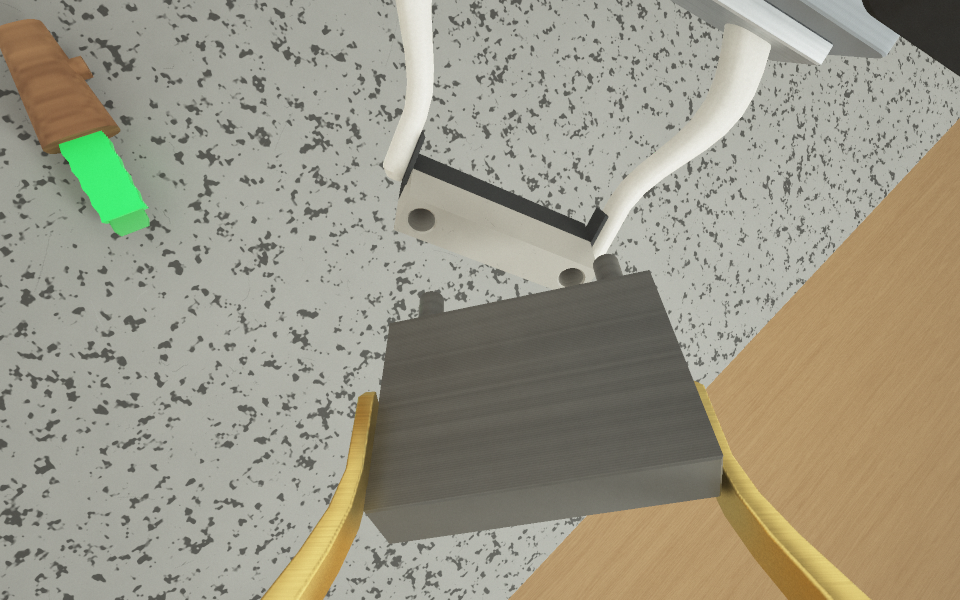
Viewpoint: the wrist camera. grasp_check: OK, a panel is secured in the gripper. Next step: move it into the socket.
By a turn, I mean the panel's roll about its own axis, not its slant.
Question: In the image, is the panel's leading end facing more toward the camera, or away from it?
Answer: away

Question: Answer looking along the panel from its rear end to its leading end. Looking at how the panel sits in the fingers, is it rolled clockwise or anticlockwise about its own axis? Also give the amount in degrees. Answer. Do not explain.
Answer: 13° anticlockwise
